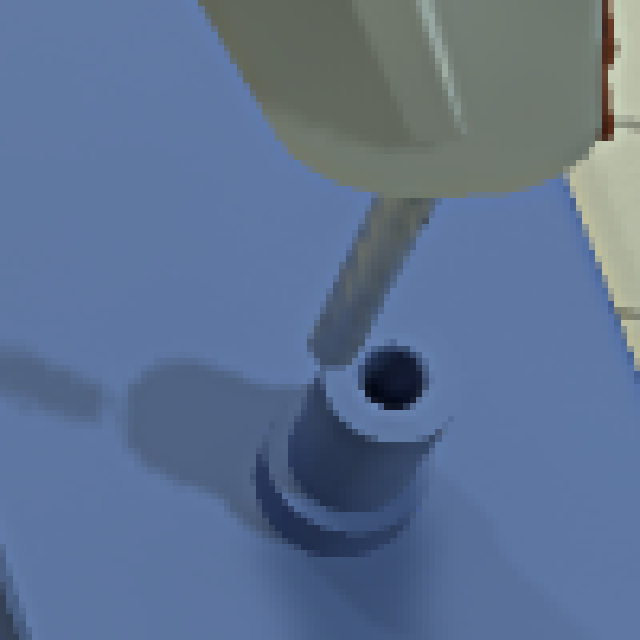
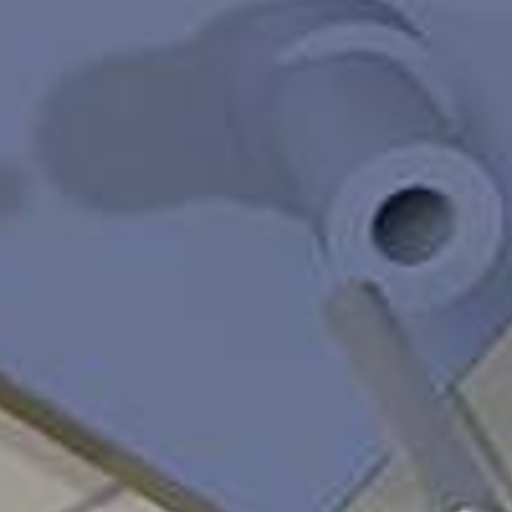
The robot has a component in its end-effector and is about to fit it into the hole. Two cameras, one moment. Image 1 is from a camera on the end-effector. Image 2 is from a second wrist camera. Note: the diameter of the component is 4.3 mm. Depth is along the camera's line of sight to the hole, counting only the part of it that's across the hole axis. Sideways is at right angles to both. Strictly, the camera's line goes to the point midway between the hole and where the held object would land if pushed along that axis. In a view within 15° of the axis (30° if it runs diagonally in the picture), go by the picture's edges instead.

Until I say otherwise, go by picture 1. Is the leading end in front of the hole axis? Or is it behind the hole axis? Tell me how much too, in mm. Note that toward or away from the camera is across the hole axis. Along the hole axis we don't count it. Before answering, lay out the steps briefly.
Picture 1: leading end at [333, 347], hole at [393, 377]
Picture 2: leading end at [352, 306], hole at [415, 229]
Let g be the gap along the axis, d the offset away from picture 1's camera, and s the offset to the right in picture 1
s ≈ -5.8 mm
In picture 1 it looks -0.1 mm out along the axis: 0.45 g + 0.89 d + 0.03 s = -0.1
In picture 2 it looks 2.0 mm out along the axis: 0.48 g - 0.8 d + 0.37 s = 2.0
Solving: g = 4.8 mm, d = -2.3 mm
=> 2.3 mm in front
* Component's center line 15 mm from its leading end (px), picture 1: [371, 267]
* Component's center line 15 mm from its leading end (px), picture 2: [411, 413]
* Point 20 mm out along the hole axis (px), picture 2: [500, 363]
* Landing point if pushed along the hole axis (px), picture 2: [335, 274]
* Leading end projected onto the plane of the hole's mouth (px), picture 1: [321, 370]
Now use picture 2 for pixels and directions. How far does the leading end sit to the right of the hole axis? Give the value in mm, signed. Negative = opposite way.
-6.2
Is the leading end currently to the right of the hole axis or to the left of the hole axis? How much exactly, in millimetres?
6.2 mm left
